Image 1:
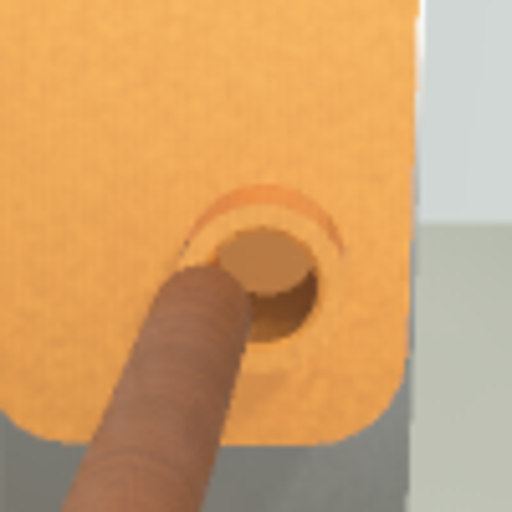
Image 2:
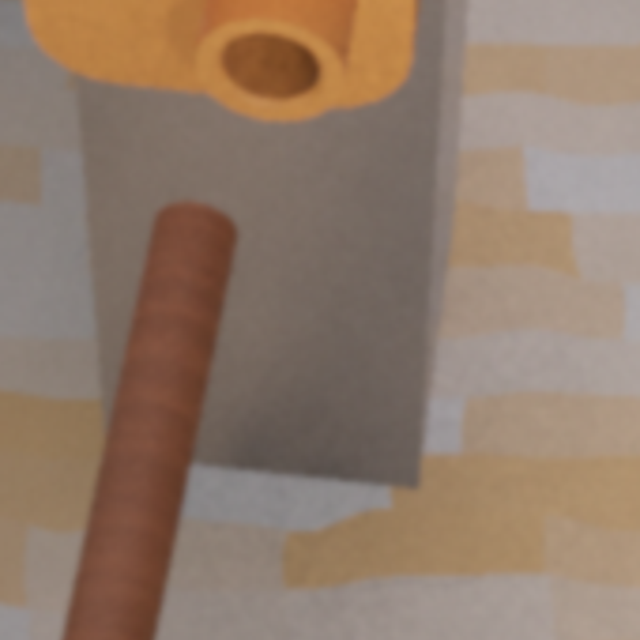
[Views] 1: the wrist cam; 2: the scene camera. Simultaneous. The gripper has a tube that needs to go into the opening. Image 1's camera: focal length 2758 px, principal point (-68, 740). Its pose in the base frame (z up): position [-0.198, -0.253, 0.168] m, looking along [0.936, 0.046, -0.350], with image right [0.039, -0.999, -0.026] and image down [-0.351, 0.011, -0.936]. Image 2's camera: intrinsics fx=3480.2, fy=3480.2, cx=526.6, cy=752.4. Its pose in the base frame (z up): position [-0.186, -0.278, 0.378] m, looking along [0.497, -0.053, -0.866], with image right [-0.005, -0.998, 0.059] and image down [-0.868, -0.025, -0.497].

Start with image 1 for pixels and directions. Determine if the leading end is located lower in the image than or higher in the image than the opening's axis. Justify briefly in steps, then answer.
Leading end at (202, 314), opening at (260, 289)
Gap along the axis ≈ 21.6 mm
Pushed straight in, it lands at (213, 261)
Its miss has a component of 26.9 px up in the image
Scale that way ≈ 11.78 px/mm
Offset = 26.9 / 11.78 = 2.3 mm
Answer: Higher

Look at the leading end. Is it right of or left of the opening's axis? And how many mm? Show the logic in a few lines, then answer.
Leading end at (202, 314), opening at (260, 289)
Gap along the axis ≈ 21.6 mm
Pushed straight in, it lands at (213, 261)
Its miss has a component of 48.2 px left
Scale that way ≈ 11.89 px/mm
Offset = 48.2 / 11.89 = 4.1 mm
Answer: 4.1 mm left

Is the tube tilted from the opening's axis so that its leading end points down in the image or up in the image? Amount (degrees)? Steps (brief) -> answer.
Leading end at (202, 314)
50 mm back along its center line: (142, 484)
If it were straight, that would be at (165, 485)
The difference has a component of 0.2 px down in the image
At about 16.02 px/mm, that's 0.2 / 16.02 = 0.0 mm
Its rear end leans asin(0.0 / 50) = 0° that way
Answer: 0°

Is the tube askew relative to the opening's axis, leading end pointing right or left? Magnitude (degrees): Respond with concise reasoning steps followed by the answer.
Leading end at (202, 314)
50 mm back along its center line: (142, 484)
If it were straight, that would be at (165, 485)
The difference has a component of 23.2 px left
At about 16.56 px/mm, that's 23.2 / 16.56 = 1.4 mm
Its rear end leans asin(1.4 / 50) = 2° that way, so its leading end points right
Answer: 2° right

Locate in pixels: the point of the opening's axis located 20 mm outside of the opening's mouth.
(254, 340)

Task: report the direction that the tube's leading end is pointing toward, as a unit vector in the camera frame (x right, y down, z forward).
[0.16, -0.35, 0.92]

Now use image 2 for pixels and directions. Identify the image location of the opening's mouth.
(270, 71)

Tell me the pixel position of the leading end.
(196, 229)

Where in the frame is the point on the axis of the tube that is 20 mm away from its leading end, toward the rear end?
(158, 406)

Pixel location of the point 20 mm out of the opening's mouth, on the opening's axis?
(242, 236)

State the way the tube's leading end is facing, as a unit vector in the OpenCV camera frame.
[0.12, -0.86, 0.50]

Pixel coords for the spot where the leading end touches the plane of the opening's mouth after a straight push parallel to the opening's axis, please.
(227, 49)

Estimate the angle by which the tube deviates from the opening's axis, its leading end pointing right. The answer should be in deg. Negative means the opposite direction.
2
